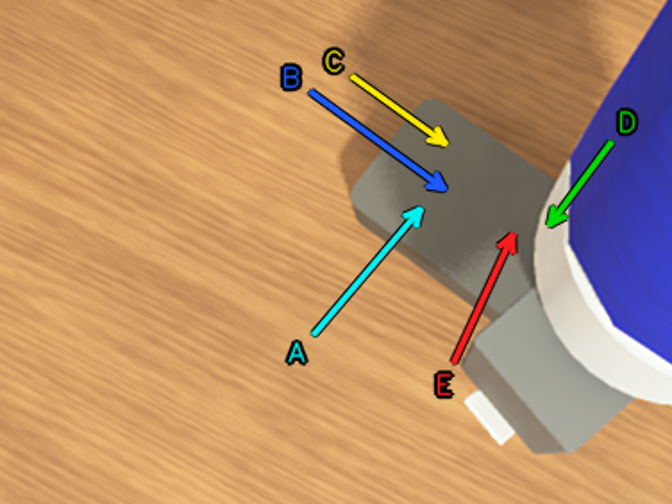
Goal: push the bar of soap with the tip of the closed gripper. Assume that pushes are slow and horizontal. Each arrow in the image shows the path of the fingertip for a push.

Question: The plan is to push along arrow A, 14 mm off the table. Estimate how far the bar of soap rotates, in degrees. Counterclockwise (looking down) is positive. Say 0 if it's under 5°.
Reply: -19
